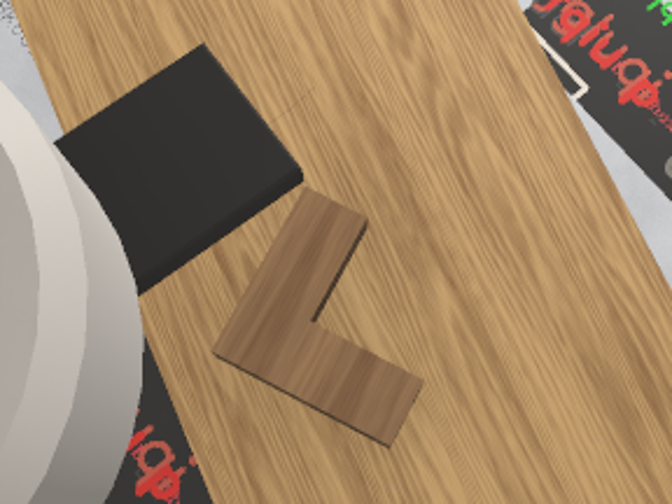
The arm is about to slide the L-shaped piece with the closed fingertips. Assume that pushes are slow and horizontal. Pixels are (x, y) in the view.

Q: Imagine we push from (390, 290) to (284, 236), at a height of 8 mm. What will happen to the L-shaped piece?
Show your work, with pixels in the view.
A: In the view, it goes mostly left.
The center of mass is at (314, 325).
The push's line passes above the center of mass.
Pushing left, above the center of mass, turns it counterclockwise.
Answer: It slides, and turns counterclockwise by about 40° (seen from above).
